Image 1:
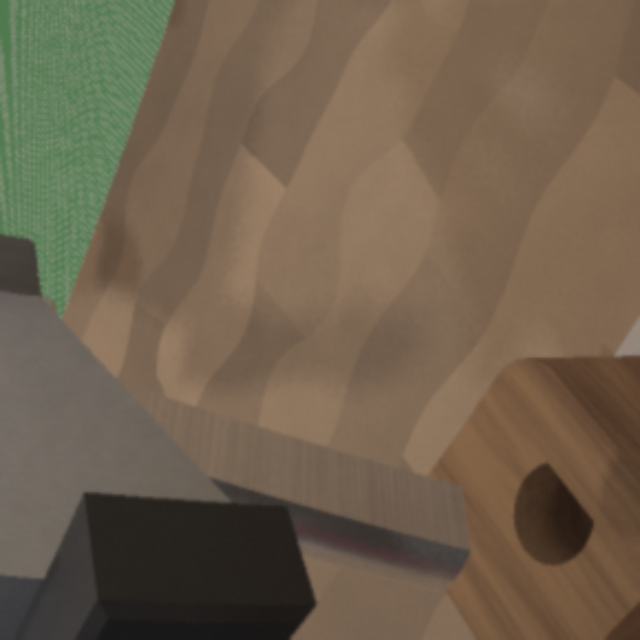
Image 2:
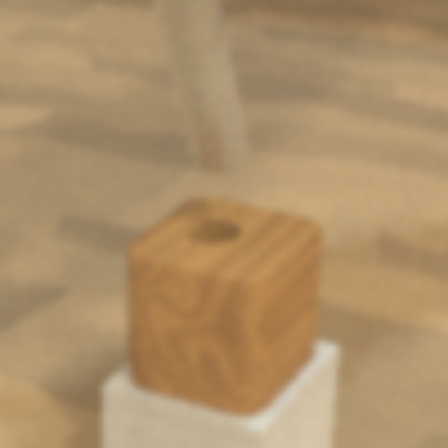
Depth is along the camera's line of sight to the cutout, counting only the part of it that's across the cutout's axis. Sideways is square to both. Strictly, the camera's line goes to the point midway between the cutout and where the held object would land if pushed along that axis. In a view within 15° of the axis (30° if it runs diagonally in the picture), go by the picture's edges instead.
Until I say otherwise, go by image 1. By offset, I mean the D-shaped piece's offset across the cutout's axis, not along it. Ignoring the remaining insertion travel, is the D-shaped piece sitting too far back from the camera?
Yes.
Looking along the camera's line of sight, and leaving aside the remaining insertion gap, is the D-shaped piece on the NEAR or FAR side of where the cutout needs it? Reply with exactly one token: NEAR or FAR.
FAR
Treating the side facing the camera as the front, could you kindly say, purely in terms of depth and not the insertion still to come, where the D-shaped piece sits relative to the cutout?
Behind it
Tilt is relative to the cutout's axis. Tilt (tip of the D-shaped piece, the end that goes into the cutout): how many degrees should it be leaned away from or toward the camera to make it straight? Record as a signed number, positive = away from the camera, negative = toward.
20°
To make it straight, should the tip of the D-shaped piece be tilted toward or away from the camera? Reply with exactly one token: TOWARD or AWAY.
AWAY
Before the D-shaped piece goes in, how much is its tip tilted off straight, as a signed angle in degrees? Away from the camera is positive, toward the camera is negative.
-20°
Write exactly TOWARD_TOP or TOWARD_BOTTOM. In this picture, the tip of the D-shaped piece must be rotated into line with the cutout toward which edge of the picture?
TOWARD_TOP
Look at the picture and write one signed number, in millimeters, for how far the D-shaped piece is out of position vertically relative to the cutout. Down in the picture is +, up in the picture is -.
+1 mm
